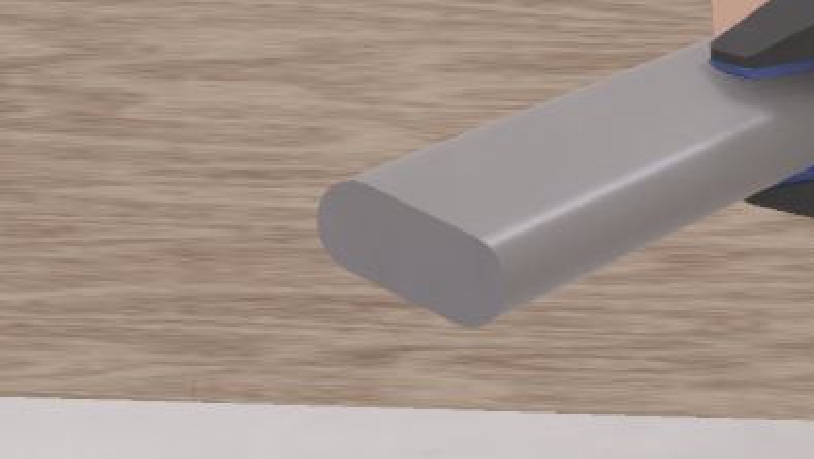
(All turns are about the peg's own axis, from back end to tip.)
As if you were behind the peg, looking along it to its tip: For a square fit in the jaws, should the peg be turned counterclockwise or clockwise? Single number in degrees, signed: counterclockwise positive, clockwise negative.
-17
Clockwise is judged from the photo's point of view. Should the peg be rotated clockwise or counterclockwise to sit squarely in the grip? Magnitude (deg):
Counterclockwise, 17 degrees
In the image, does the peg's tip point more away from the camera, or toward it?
Toward
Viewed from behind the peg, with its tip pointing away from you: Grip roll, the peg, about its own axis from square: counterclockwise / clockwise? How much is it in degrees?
Counterclockwise, 17 degrees
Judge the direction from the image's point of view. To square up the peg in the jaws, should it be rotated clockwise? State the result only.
No
